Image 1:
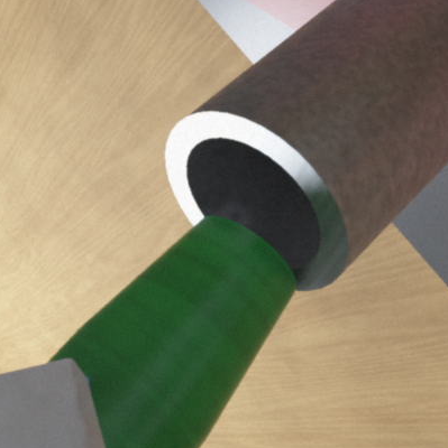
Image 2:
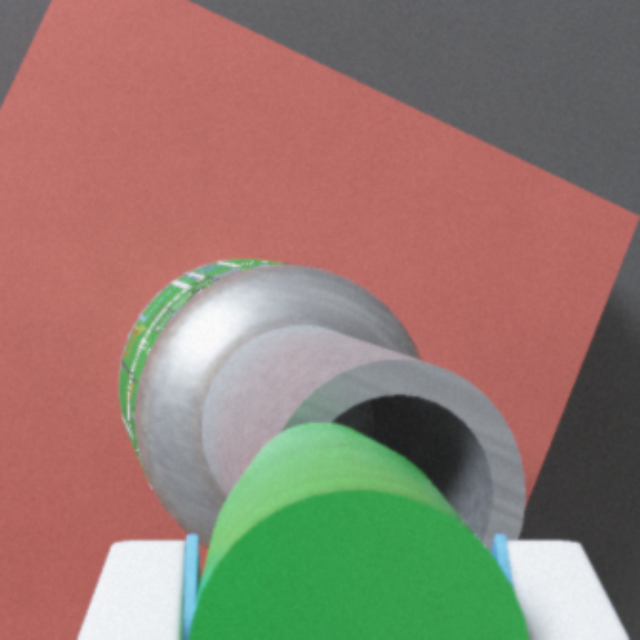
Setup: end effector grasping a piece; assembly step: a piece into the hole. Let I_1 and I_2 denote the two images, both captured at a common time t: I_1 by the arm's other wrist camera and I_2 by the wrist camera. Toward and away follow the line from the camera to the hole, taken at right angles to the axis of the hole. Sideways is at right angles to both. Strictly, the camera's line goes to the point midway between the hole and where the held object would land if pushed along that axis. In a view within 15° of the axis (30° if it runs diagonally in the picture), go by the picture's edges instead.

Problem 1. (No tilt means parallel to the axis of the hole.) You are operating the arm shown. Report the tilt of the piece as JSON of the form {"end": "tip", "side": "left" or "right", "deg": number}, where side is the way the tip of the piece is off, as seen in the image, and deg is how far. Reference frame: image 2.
{"end": "tip", "side": "right", "deg": 10.1}
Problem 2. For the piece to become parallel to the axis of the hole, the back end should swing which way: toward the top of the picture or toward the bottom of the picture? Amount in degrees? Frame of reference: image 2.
up, 0.4°
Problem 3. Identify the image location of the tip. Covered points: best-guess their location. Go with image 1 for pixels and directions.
[245, 256]
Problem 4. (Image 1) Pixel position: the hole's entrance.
[248, 204]
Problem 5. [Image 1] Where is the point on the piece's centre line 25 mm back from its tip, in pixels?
[124, 401]
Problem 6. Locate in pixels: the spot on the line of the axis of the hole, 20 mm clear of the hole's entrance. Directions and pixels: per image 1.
[139, 302]
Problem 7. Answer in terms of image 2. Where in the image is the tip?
[320, 500]
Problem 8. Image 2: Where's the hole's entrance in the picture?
[396, 496]
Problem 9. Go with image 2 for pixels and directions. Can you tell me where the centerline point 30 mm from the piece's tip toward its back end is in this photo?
[342, 594]
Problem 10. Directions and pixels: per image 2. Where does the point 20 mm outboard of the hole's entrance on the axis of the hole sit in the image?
[466, 548]
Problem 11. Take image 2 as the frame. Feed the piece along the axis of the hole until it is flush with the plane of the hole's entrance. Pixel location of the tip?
[316, 497]
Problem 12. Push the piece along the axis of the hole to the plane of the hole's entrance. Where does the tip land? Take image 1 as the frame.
[252, 250]
